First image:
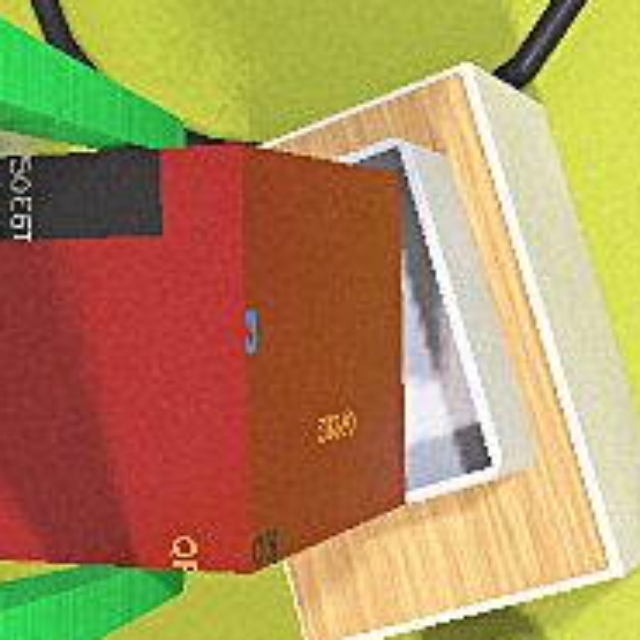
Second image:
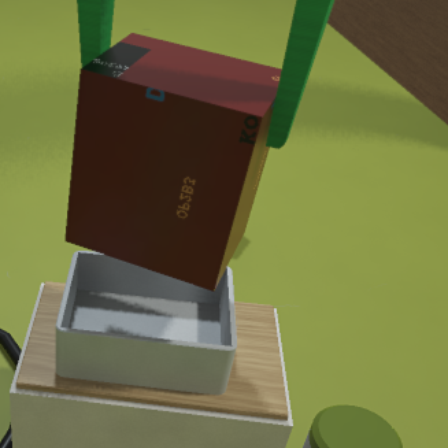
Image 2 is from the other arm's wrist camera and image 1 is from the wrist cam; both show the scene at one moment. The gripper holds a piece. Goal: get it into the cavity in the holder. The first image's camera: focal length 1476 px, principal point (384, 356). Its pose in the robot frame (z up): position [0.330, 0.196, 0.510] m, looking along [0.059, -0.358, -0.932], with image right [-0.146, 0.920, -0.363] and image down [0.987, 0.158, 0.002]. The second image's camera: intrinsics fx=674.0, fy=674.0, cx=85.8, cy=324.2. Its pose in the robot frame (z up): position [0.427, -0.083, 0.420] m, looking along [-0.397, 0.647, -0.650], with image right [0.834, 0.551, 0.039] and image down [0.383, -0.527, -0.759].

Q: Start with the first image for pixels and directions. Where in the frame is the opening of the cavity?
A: (328, 343)

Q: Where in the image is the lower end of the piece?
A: (287, 339)

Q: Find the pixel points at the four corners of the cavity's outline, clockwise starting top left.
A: (177, 230), (398, 145), (493, 466), (261, 535)

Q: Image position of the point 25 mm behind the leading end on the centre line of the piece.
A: (218, 347)

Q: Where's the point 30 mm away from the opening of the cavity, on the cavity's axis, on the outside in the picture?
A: (253, 342)

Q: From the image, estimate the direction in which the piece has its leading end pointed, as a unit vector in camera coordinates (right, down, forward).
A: [0.34, -0.06, 0.94]

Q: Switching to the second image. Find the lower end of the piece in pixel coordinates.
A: (157, 236)

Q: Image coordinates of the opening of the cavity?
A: (149, 295)

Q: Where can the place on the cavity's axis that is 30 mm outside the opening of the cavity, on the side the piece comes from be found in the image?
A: (158, 224)

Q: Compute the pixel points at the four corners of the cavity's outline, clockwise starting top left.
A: (78, 252), (227, 267), (231, 346), (60, 327)

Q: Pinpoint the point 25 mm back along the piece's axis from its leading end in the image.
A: (170, 171)

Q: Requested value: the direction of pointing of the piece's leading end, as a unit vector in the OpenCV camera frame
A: [-0.10, 0.75, 0.65]

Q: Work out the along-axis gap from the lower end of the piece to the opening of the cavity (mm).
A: 23

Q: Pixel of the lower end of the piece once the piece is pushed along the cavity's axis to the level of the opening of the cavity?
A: (150, 290)

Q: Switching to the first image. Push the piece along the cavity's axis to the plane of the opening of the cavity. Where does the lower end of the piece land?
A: (343, 341)

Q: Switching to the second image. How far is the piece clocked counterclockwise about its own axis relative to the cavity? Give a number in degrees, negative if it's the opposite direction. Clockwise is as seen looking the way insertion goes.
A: -17

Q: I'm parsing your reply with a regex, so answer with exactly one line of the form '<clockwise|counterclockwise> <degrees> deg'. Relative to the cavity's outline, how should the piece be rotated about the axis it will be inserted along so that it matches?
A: counterclockwise 17 deg

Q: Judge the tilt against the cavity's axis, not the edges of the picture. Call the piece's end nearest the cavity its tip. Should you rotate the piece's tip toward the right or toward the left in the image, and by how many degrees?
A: Toward the right, 3°

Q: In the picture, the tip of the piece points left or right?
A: left

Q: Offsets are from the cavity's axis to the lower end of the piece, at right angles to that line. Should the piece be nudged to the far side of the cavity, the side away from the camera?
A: No

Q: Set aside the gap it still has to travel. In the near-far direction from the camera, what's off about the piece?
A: It's too far from the camera.

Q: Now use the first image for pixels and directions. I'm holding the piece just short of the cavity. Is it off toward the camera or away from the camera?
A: It's off toward the camera.

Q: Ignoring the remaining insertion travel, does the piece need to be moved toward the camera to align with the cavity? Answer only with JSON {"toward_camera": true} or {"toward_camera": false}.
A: {"toward_camera": false}
